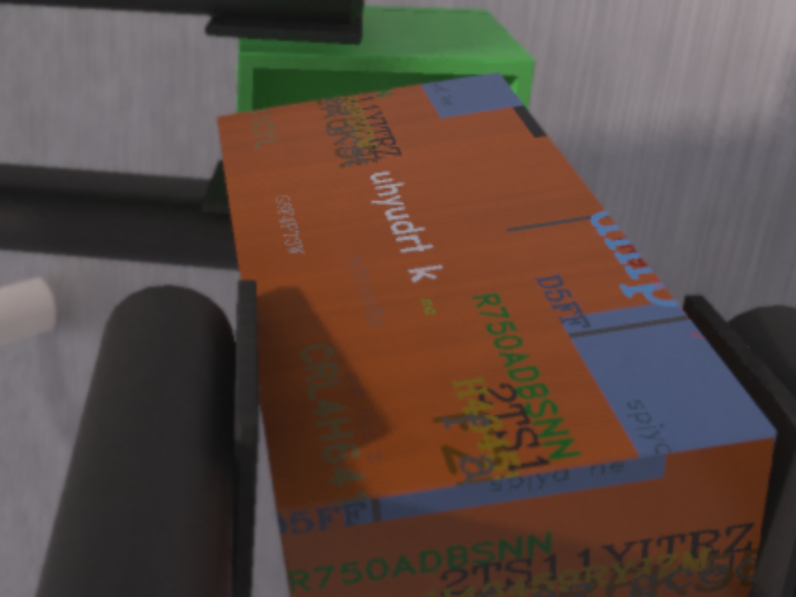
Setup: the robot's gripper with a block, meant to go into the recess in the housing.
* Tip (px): (363, 166)
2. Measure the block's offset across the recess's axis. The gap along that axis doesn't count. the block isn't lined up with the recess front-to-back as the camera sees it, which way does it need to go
back, away from the camera
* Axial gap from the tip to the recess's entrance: 1.3 cm
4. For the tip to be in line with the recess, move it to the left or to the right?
Right
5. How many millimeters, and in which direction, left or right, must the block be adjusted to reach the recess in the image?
3 mm, right
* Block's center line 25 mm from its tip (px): (407, 276)
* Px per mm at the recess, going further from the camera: 6.5
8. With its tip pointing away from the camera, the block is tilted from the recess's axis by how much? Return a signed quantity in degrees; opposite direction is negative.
-8
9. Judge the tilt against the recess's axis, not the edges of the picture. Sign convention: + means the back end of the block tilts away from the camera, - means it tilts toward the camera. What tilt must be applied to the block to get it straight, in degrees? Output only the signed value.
-8
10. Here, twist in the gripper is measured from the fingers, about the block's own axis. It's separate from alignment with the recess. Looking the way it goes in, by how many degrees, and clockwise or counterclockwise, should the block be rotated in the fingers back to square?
It should be rotated 9° clockwise back to square.
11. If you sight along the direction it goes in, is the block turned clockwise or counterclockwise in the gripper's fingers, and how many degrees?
Counterclockwise, 9 degrees
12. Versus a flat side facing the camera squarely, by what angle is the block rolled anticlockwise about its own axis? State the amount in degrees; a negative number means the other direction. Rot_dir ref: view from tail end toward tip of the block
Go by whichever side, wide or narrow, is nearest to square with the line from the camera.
-15
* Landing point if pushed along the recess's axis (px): (353, 133)
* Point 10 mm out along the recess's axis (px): (388, 172)
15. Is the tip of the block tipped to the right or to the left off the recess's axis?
Left
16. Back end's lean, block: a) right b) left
a
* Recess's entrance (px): (379, 146)
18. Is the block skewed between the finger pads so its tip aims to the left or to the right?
Left
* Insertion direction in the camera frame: [0.02, -0.35, 0.93]
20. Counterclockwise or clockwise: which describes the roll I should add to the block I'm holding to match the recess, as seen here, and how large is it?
Clockwise, 10°.
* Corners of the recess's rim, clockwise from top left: (253, 67), (518, 75), (499, 220), (247, 212)
